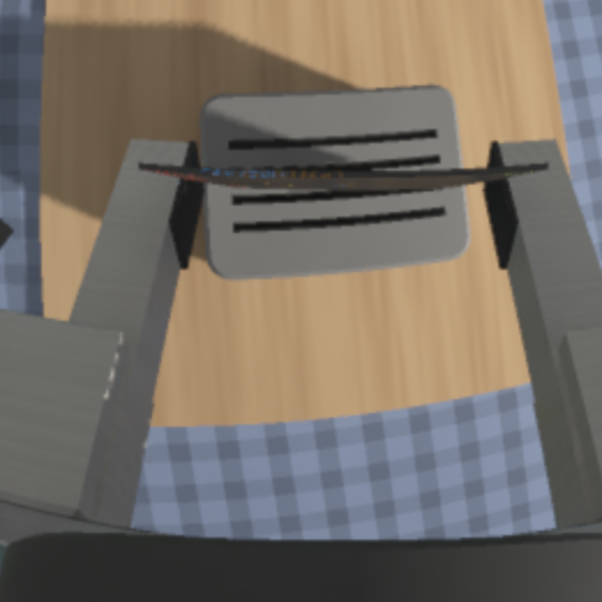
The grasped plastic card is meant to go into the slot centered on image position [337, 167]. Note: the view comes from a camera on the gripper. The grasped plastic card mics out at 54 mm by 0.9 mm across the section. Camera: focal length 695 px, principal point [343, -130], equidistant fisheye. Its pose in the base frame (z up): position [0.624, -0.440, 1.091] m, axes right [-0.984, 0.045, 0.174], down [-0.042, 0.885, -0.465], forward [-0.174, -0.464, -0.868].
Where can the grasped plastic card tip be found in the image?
[343, 188]
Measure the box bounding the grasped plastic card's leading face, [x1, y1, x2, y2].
[240, 184, 446, 188]
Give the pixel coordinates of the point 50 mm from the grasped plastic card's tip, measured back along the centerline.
[343, 182]
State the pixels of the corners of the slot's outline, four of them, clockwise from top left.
[229, 167], [439, 154], [440, 163], [230, 177]
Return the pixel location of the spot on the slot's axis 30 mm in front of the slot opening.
[360, 159]
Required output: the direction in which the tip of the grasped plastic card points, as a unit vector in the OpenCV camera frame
[0.00, 0.46, 0.89]
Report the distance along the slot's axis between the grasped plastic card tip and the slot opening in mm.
Can't tell exactly when looking along the axis: probably 0 to 14 mm. A look from the side would help.
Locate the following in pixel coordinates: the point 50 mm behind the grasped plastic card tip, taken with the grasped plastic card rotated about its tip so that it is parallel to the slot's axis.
[392, 179]
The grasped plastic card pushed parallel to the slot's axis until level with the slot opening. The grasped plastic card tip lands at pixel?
[338, 189]
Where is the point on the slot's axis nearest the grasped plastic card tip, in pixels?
[343, 165]
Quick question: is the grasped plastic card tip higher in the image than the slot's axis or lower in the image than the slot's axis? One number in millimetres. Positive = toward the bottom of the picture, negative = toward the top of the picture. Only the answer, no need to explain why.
6
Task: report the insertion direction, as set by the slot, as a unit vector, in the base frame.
[0.00, 0.00, -1.00]
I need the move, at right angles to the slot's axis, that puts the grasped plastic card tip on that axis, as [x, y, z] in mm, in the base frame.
[-0.1, -5.8, 0.0]
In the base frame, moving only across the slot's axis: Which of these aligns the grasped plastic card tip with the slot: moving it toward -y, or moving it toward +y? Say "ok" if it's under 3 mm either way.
-y
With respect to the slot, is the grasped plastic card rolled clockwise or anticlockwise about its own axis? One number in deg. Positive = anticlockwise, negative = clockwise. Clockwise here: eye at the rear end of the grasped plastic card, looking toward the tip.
-4.5
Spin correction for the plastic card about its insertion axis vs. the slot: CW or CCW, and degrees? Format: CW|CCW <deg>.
CCW 4.5
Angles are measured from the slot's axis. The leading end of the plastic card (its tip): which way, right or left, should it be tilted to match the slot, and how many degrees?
Left, 10.0°
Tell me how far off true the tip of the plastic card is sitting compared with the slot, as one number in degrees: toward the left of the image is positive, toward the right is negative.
-10.0°
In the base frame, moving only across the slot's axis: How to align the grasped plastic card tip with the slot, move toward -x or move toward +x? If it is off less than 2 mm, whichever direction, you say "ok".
ok
